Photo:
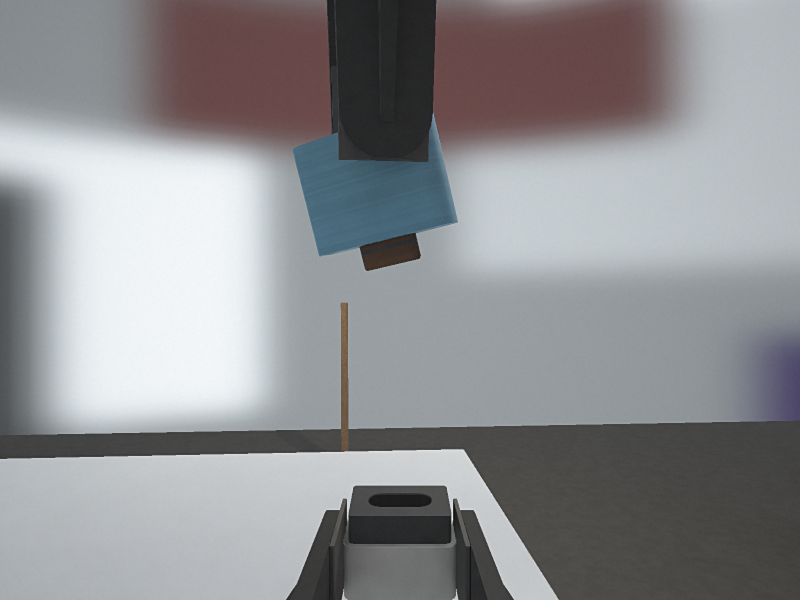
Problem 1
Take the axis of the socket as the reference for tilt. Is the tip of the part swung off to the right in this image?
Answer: Yes.
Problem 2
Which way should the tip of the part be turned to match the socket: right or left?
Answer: Left
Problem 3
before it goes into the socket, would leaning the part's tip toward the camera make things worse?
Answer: yes
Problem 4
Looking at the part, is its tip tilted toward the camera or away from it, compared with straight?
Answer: toward
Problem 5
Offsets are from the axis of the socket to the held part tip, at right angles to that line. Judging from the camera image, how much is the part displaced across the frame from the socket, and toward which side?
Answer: 1.9 mm toward the left
